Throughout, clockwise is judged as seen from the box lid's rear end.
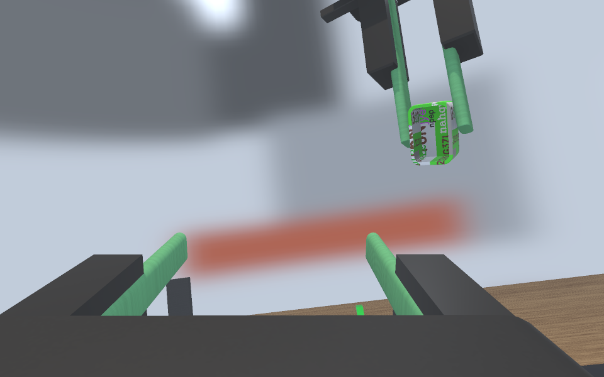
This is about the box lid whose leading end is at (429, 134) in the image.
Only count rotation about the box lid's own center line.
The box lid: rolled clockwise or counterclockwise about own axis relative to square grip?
Counterclockwise

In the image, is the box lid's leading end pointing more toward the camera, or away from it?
Toward

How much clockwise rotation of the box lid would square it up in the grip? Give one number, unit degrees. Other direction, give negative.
10
